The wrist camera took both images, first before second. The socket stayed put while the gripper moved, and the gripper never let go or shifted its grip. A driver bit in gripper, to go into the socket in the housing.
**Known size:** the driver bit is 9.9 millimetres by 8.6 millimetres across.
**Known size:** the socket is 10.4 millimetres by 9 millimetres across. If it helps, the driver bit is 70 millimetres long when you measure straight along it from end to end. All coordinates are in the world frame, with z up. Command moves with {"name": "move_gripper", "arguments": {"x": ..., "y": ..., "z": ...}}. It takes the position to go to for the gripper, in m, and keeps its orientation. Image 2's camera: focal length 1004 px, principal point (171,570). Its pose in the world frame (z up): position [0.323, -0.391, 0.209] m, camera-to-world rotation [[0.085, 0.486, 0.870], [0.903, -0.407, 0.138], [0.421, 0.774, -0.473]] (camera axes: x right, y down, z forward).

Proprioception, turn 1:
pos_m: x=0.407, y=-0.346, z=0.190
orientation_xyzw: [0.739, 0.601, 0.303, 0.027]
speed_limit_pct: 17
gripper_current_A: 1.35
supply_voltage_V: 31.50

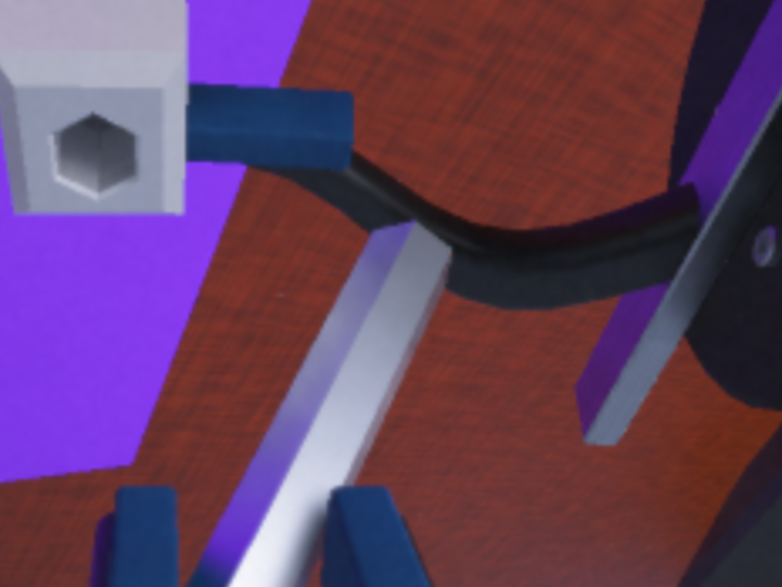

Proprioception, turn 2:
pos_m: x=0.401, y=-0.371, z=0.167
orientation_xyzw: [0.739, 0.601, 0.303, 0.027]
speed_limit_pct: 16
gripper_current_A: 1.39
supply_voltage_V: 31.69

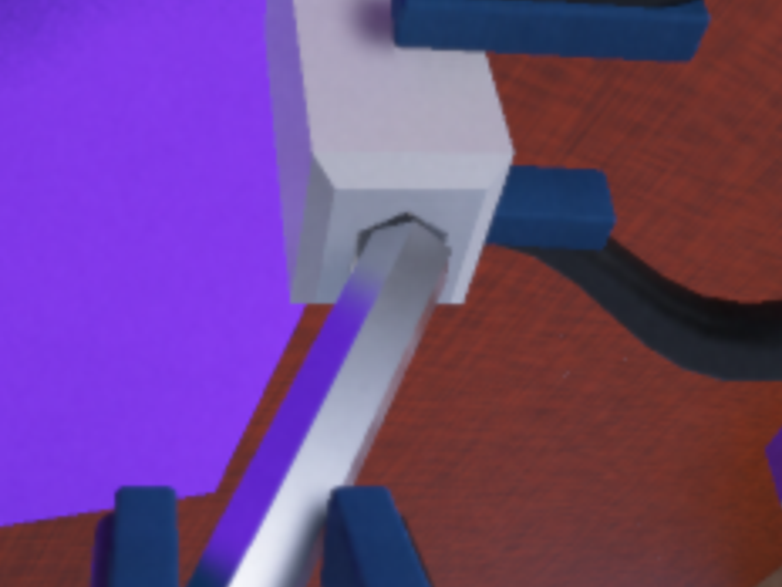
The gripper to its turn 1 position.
{"name": "move_gripper", "arguments": {"x": 0.407, "y": -0.346, "z": 0.190}}
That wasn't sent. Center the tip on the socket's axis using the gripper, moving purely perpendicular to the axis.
{"name": "move_gripper", "arguments": {"x": 0.402, "y": -0.372, "z": 0.167}}
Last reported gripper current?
1.39 A
